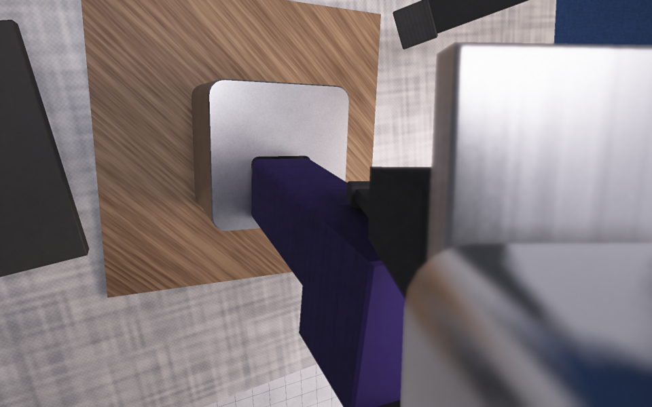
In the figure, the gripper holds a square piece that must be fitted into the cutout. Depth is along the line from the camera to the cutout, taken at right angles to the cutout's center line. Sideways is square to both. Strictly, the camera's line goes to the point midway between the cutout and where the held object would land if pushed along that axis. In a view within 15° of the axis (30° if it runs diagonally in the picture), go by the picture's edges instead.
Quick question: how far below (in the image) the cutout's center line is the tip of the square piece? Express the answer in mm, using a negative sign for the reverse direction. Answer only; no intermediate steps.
0.8
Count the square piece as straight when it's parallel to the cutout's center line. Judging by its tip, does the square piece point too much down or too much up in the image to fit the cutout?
up
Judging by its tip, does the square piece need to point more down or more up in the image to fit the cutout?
down
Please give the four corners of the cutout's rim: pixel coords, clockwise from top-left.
(251, 156), (311, 155), (309, 214), (251, 219)
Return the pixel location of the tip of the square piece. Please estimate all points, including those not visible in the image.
(281, 188)
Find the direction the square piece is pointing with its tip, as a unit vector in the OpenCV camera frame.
[-0.41, -0.33, 0.85]
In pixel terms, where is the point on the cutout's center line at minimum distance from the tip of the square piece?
(283, 187)
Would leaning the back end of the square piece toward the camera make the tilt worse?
No
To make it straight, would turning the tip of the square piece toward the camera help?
No
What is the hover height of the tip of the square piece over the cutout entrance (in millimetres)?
2.1
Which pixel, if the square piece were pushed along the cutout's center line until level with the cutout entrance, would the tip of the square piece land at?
(280, 187)
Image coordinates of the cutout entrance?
(281, 186)
